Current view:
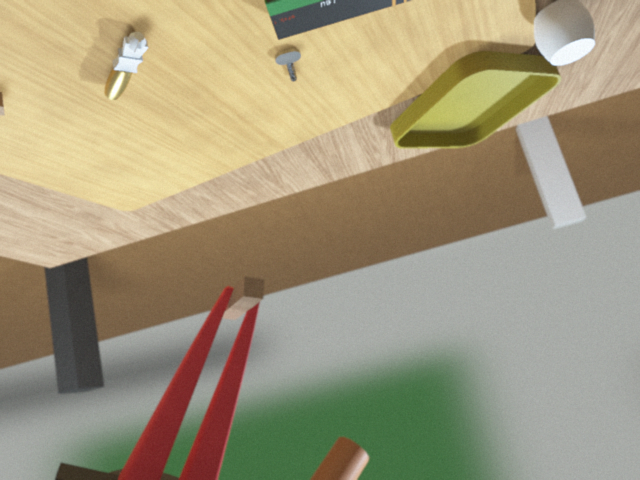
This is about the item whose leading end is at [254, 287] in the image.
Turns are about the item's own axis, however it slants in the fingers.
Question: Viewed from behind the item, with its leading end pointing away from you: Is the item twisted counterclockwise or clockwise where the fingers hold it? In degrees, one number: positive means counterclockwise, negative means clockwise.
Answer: -12
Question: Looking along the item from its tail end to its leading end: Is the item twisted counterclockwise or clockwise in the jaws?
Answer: Clockwise
